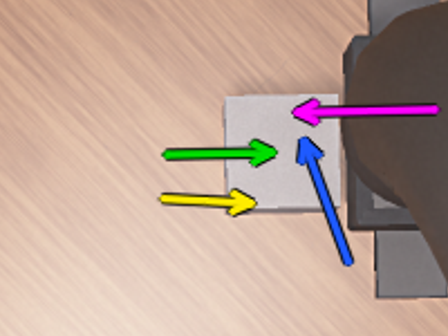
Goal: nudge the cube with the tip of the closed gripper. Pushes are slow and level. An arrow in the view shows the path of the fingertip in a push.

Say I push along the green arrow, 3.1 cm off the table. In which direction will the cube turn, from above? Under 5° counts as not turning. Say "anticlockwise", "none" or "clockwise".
none
